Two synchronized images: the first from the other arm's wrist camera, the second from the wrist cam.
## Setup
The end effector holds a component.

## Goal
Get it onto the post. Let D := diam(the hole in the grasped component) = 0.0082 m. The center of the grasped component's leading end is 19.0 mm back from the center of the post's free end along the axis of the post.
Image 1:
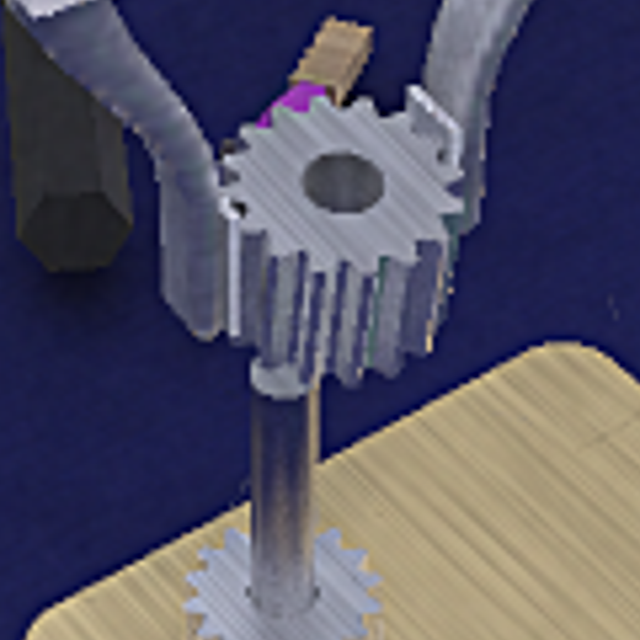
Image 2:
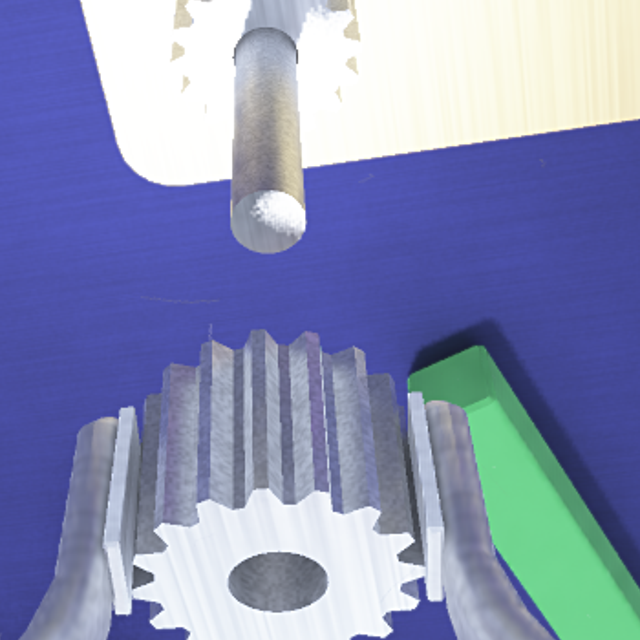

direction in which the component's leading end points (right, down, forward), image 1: [-0.08, 0.60, 0.80]
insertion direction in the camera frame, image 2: [0.01, -0.50, 0.86]
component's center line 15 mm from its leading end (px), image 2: (277, 562)
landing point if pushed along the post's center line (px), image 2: (271, 296)

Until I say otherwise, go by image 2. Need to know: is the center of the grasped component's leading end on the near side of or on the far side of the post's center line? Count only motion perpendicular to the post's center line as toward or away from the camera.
far side
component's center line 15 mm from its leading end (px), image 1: (341, 196)
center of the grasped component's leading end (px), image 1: (329, 297)
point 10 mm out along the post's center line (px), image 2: (268, 281)
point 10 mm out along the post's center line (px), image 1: (284, 306)
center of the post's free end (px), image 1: (284, 373)
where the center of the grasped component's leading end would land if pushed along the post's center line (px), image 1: (326, 426)
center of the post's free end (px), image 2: (268, 222)

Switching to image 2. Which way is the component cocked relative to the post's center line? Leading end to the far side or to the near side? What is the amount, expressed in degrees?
near side, 6.8°
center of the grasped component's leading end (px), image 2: (273, 422)

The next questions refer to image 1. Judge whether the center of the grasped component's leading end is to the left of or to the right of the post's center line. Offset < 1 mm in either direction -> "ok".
right

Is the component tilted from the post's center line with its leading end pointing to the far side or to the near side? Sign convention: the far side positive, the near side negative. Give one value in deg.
5.8

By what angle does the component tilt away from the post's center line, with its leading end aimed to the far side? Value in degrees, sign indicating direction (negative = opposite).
5.8
